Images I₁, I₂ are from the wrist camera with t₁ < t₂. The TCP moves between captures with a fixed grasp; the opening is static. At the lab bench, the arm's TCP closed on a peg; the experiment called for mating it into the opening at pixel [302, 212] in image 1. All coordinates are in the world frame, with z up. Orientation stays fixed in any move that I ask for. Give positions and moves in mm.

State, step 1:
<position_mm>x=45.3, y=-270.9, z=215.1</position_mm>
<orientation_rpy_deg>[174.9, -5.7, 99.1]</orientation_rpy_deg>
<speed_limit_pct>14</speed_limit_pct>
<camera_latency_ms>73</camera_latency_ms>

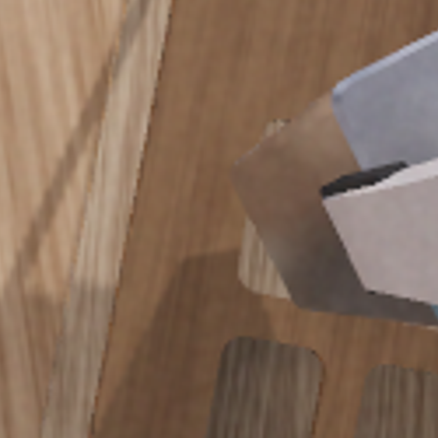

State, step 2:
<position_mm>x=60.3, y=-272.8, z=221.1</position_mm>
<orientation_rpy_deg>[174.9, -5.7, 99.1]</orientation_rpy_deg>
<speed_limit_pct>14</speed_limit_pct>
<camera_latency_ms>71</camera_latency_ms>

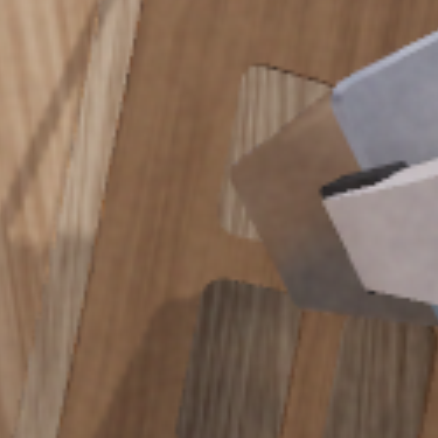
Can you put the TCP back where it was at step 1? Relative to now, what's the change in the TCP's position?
x=-15.0, y=1.9, z=-6.0
